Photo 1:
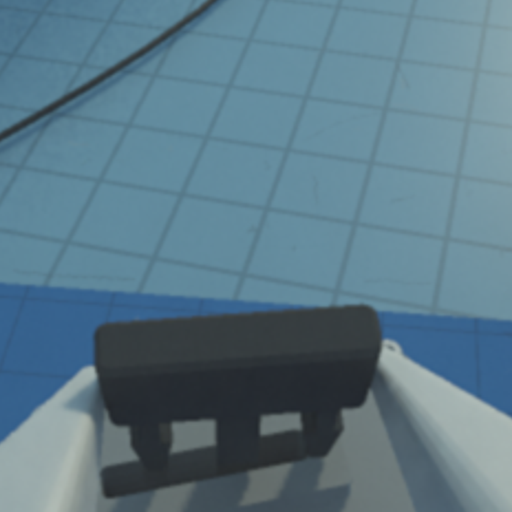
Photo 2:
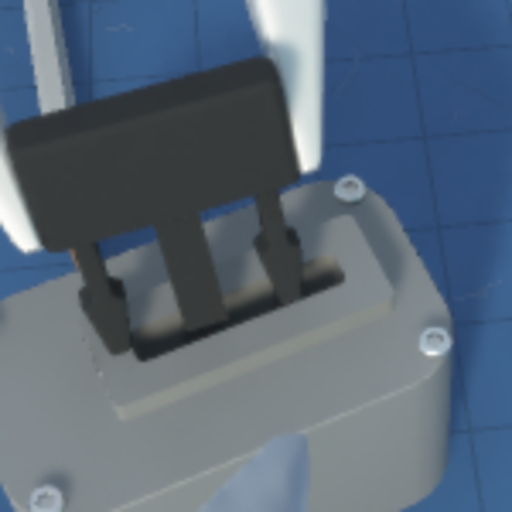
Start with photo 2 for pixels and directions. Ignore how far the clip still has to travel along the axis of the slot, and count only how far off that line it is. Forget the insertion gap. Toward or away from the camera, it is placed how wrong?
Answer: Too much toward the camera

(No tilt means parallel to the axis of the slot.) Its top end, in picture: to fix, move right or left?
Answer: right

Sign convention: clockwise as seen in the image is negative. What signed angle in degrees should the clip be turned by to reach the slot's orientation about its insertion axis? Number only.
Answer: 6.7

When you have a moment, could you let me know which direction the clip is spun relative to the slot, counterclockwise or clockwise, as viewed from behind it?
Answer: Clockwise

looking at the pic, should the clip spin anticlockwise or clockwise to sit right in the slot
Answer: anticlockwise

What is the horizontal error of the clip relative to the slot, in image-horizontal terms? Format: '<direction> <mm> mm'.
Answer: left 5.8 mm

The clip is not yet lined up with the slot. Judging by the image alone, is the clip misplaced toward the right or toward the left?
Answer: Toward the left

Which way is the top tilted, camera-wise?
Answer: Away from the camera.

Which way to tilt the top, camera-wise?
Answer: Toward the camera.

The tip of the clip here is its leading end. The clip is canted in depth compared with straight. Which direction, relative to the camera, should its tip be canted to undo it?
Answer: Away from the camera
